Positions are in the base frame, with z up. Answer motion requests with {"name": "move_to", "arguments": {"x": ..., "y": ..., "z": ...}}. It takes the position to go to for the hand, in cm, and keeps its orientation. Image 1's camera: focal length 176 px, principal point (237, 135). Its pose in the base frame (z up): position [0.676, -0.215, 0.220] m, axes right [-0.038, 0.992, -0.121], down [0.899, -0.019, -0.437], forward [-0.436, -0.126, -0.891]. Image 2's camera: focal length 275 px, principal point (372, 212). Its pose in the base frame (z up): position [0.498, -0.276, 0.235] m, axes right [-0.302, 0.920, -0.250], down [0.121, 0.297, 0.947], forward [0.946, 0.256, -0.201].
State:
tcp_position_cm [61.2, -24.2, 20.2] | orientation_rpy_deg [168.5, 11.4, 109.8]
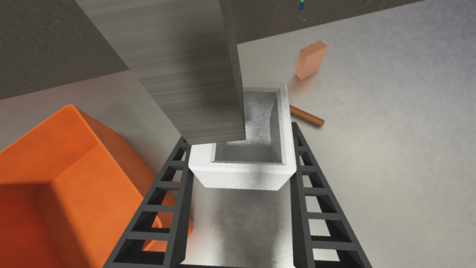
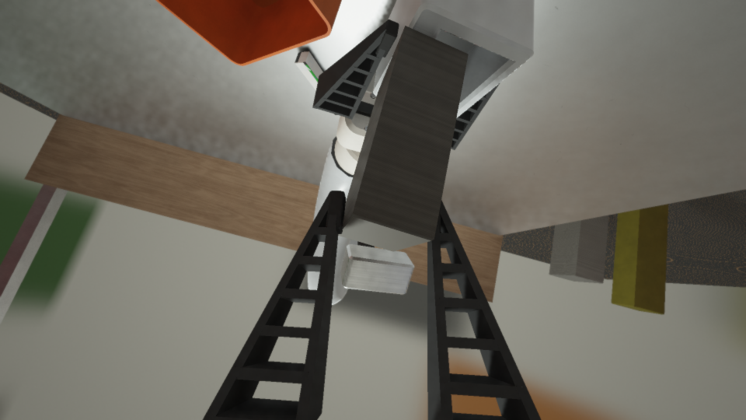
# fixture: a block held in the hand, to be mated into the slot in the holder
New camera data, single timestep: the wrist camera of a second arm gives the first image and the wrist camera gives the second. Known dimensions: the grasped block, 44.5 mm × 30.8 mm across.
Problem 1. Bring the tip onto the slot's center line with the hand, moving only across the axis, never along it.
{"name": "move_to", "arguments": {"x": 61.6, "y": -22.4, "z": 20.0}}
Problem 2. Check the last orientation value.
[168.5, 11.4, 109.8]
